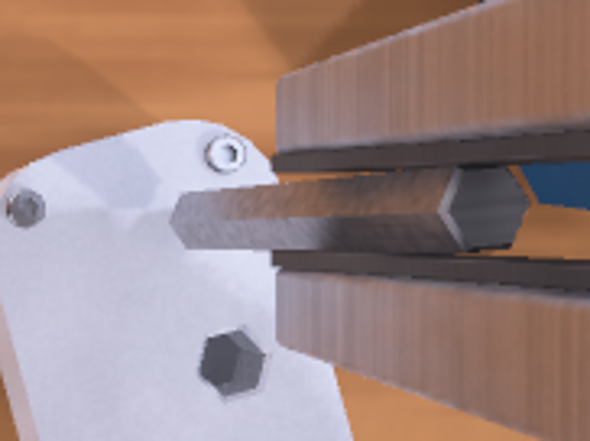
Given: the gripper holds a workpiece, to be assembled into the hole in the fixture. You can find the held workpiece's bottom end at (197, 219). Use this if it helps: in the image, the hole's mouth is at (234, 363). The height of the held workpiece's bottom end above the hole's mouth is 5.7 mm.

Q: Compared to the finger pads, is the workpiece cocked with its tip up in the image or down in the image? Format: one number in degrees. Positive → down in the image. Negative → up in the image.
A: 1

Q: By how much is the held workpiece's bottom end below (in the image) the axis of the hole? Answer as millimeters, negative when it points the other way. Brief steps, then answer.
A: Tip at (197, 219), hole at (234, 363)
Gap along the axis ≈ 5.7 mm
Pushed straight in, it lands at (181, 221)
Its miss has a component of 138.2 px up in the image
Scale that way ≈ 8.61 px/mm
Offset = 138.2 / 8.61 = 16.1 mm
=> -16.1

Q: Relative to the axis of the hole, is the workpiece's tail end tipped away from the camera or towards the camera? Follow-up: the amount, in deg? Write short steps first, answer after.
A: If it were straight, the workpiece would be seen about 19° from end-on
It's seen about 24° from end-on
Its tail end leans 24 - 19 = 5° away from the camera, so its tip points towards the camera
=> 5° away

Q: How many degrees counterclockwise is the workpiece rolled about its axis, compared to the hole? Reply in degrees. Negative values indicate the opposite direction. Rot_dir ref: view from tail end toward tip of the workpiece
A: -9

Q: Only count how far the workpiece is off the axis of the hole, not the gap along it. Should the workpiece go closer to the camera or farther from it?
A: Farther
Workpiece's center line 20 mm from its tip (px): (287, 215)
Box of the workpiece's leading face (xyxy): [172, 194, 223, 244]
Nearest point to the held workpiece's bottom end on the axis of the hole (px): (252, 367)
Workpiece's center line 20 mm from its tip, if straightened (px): (267, 211)
